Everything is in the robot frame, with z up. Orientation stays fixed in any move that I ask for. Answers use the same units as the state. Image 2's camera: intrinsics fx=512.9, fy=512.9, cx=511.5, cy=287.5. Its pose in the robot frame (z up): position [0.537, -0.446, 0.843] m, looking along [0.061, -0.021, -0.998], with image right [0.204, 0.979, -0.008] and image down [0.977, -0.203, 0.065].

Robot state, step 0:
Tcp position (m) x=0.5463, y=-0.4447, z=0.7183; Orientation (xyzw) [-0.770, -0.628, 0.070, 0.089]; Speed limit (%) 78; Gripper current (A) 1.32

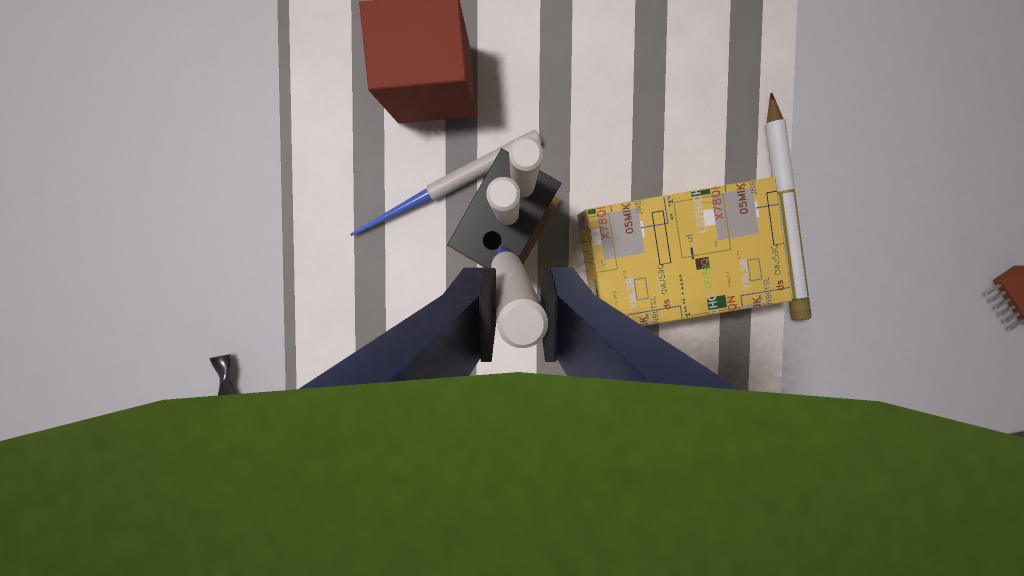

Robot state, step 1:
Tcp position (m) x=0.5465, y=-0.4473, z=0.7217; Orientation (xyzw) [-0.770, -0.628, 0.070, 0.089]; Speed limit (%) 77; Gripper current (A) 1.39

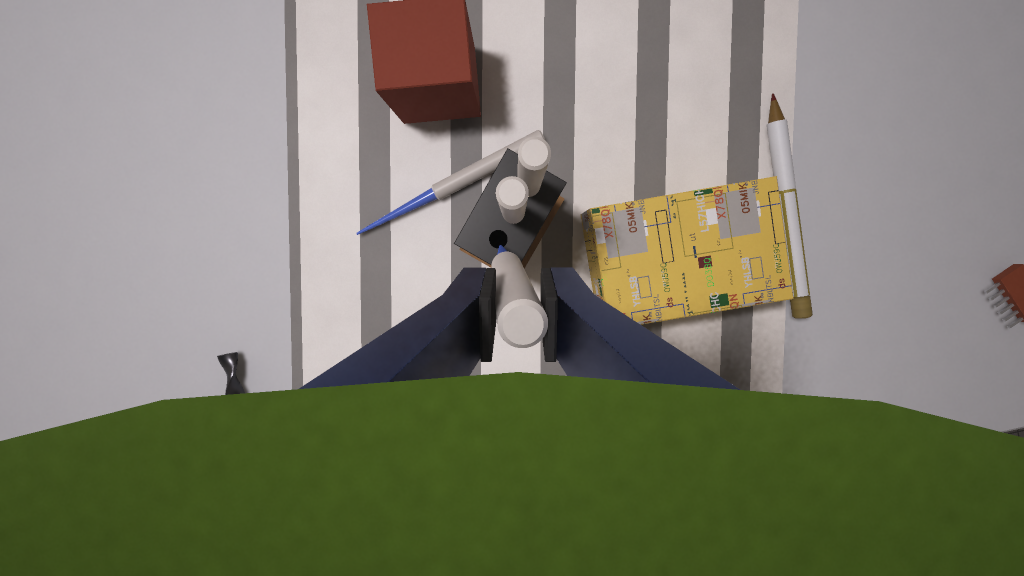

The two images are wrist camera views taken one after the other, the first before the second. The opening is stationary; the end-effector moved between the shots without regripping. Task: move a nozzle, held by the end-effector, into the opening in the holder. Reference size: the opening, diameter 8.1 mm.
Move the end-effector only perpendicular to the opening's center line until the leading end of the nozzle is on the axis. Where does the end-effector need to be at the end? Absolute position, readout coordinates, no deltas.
x=0.5430, y=-0.4478, z=0.7217
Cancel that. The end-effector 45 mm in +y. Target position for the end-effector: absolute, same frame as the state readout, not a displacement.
x=0.5465, y=-0.4023, z=0.7217
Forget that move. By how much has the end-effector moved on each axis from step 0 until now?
x=0.0002, y=-0.0026, z=0.0034
